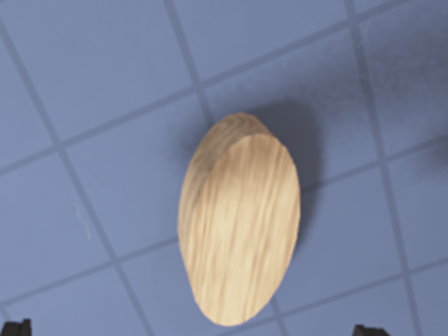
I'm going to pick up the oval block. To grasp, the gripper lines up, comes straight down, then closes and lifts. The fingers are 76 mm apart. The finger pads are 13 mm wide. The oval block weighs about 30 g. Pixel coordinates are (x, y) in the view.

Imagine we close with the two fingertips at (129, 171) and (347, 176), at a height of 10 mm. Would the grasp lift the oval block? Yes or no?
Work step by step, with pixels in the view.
Way in: clear.
The fingers overlap it by 14 mm from their tips.
Width at the pads: 33 mm
Once gripped, the pads press on it about 10° from head-on.
Weight: about 30 g
Center of mass: (234, 222), 17 mm horizontally from the middle of where it's gripped
The pads can hold that.
Answer: Yes
